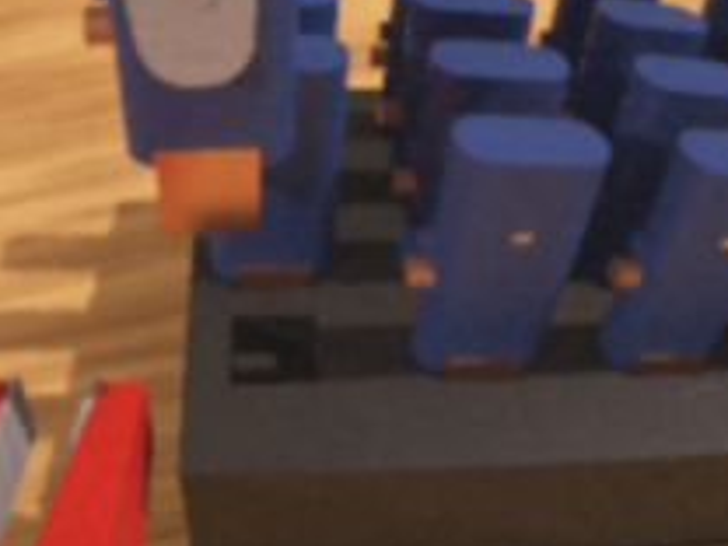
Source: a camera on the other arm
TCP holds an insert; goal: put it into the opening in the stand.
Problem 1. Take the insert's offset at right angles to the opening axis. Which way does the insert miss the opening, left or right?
left
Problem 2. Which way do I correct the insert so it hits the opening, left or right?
right
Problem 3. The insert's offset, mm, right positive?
-7 mm
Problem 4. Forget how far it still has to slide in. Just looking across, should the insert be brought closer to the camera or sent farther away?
closer
